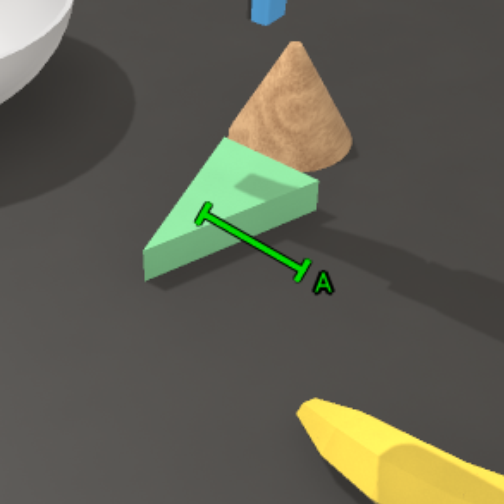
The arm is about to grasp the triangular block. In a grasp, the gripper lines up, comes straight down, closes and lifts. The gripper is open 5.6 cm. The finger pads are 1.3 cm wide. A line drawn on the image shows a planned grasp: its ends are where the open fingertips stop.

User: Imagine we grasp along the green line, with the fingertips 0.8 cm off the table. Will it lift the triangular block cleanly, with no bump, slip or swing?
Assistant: No.
